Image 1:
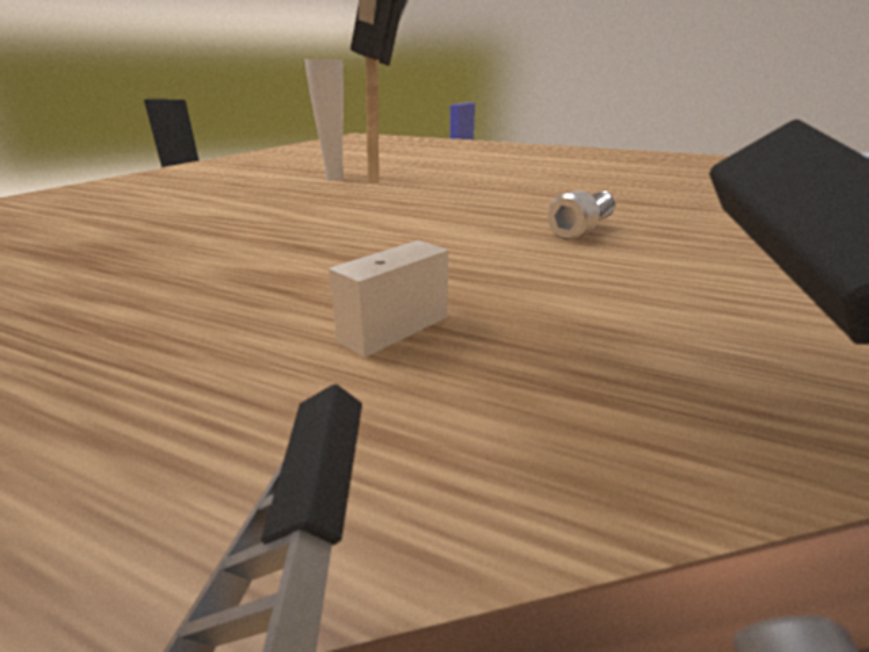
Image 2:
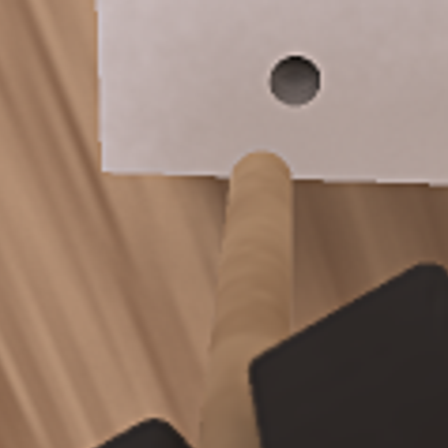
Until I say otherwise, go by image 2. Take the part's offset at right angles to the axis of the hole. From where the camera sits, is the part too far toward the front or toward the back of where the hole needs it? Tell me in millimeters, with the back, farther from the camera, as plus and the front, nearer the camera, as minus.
-2 mm

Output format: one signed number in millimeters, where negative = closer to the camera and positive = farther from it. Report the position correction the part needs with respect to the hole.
2

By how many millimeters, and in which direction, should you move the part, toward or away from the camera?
2 mm away from the camera

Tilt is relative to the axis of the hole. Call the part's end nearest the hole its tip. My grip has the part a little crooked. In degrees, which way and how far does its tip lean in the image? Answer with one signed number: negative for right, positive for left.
4°

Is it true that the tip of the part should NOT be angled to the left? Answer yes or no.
yes

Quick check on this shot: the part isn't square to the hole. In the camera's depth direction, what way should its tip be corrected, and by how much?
Toward the camera, 4°

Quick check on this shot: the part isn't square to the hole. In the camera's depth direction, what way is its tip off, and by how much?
Away from the camera, 4°

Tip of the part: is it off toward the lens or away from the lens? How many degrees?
Away from the lens, 4°
